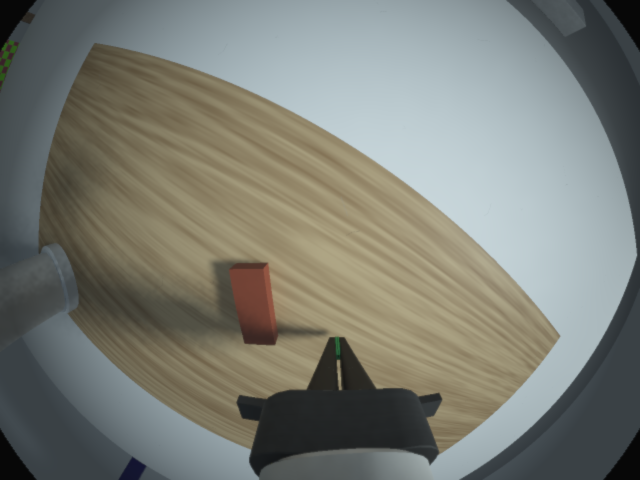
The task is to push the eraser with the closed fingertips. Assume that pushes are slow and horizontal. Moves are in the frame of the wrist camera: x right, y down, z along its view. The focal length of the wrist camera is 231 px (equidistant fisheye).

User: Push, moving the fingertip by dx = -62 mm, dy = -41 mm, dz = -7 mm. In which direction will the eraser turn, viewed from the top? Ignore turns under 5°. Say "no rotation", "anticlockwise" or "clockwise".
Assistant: anticlockwise

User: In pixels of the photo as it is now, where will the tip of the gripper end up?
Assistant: (241, 282)

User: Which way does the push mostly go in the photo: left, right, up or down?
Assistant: left

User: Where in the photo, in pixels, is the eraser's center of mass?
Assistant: (255, 305)
